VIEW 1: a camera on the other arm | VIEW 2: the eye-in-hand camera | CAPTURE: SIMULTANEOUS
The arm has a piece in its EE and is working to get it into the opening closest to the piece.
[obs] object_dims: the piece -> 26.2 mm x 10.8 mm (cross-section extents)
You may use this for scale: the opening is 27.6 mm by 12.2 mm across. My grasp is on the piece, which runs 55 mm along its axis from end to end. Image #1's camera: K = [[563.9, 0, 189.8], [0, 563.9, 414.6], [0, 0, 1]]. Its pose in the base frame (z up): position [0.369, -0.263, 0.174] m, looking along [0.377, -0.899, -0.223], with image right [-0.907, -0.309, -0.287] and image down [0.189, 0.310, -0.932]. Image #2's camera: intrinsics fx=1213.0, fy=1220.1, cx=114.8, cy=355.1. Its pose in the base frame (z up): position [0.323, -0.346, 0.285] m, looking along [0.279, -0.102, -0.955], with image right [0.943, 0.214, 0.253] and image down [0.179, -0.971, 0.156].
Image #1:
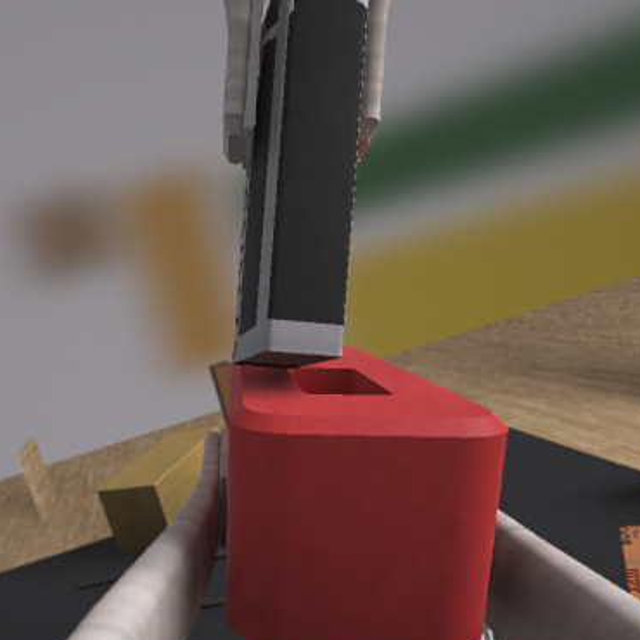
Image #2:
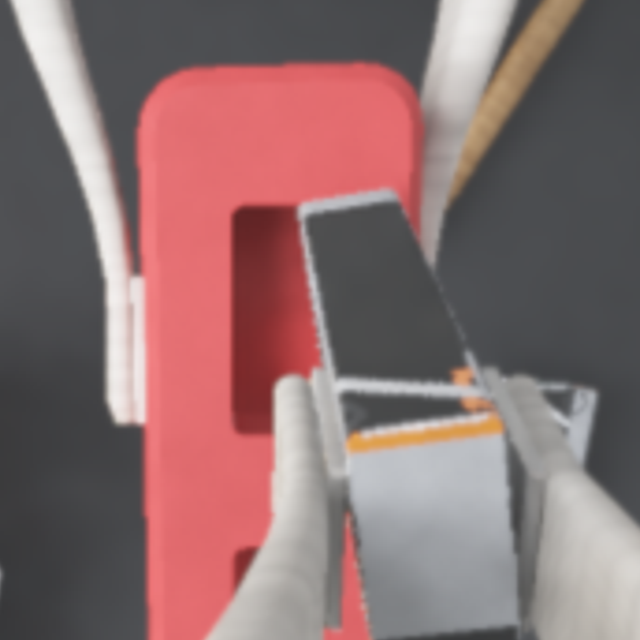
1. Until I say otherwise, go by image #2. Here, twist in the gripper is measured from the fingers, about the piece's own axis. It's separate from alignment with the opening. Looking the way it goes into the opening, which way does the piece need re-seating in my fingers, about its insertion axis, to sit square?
Clockwise

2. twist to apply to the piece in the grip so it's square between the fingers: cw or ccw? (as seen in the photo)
cw

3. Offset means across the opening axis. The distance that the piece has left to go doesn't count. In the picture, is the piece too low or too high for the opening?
It's too high in the picture.

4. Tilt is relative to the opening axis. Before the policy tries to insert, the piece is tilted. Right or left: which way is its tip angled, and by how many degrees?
Right, 3 degrees

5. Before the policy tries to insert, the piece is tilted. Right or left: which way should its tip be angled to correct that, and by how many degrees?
Left, 3 degrees

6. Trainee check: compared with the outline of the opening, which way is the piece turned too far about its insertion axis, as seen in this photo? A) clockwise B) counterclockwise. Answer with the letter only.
B

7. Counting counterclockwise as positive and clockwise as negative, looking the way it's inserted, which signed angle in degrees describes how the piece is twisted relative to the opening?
9°

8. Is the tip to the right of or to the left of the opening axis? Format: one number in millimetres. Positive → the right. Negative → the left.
8.5

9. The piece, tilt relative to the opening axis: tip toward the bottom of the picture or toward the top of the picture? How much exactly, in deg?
up, 12°

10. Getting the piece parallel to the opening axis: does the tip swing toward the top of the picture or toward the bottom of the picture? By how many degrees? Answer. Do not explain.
down, 12°
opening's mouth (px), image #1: [332, 379]
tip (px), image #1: [279, 361]
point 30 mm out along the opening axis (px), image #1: [343, 178]
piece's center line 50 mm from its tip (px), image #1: [303, 36]
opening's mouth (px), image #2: [282, 322]
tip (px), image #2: [360, 304]
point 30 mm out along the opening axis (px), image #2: [315, 380]
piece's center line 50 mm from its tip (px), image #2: [428, 544]
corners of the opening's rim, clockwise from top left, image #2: [229, 204], [336, 202], [333, 435], [231, 436]
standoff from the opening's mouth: 3.0 mm
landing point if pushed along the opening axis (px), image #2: [356, 300]
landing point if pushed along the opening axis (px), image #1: [279, 381]
